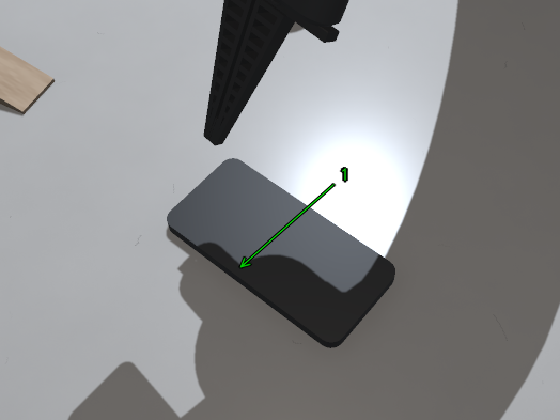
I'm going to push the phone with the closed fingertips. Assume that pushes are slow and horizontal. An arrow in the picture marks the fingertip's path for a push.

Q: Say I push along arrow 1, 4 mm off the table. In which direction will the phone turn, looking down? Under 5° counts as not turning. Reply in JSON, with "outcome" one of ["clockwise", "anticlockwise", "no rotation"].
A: {"outcome": "anticlockwise"}
